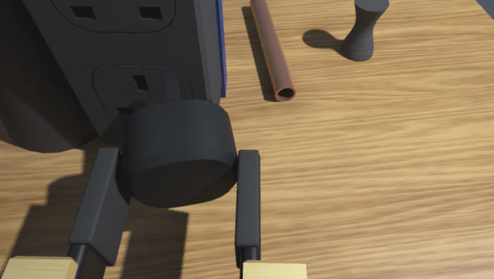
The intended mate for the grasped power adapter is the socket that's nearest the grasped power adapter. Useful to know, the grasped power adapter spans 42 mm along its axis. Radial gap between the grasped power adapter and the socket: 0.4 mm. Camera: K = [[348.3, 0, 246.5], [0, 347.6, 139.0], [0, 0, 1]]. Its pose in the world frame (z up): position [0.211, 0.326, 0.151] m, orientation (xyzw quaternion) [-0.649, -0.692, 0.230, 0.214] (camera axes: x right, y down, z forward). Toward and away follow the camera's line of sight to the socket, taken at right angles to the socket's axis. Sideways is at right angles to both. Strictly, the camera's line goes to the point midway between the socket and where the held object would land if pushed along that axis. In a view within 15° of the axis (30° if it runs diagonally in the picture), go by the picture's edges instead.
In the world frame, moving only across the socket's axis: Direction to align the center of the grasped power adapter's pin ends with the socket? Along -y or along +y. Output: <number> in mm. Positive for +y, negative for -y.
-14

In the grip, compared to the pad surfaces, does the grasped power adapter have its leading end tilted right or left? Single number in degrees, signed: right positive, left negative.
-12.2

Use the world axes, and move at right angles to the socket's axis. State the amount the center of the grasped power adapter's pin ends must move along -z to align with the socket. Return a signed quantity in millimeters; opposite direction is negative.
7

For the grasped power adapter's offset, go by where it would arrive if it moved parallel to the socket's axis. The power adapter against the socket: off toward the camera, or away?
toward the camera

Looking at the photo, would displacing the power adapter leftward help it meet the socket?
Yes

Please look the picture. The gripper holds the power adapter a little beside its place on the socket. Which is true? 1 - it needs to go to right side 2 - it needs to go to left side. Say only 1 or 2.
2

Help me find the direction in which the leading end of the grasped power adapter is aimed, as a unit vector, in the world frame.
[-0.97, -0.26, 0.05]

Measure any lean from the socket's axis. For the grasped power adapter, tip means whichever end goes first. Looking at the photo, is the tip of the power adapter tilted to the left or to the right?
To the left.

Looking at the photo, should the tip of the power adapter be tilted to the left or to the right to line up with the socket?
To the right.

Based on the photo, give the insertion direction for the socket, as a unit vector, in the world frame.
[-1.00, -0.05, 0.00]

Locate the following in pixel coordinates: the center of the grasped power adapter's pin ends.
[174, 92]

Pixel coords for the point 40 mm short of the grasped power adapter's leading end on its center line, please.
[184, 181]

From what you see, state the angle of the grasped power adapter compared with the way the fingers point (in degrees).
12.5°

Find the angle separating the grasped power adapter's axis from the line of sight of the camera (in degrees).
47.4°

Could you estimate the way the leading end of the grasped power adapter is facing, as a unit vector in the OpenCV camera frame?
[-0.19, -0.81, 0.55]

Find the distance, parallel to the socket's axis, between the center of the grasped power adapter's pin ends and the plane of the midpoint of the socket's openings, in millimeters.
4 mm

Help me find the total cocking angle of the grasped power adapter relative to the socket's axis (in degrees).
12.5°
